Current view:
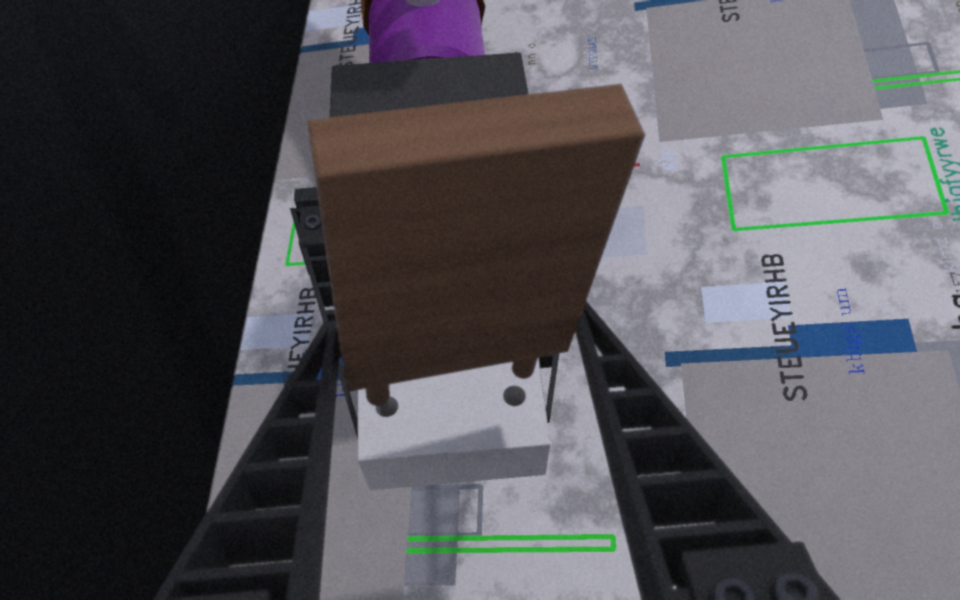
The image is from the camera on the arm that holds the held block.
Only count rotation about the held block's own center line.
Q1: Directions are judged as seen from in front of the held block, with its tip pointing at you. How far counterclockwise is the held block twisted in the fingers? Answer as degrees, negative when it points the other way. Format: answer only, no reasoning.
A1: -9
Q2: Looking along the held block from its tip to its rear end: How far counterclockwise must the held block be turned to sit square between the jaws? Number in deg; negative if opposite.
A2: 9
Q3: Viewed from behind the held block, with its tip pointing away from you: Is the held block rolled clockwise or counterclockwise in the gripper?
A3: Counterclockwise
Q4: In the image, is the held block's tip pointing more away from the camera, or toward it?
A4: Away
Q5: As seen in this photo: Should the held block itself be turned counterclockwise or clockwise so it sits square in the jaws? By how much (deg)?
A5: 9° clockwise
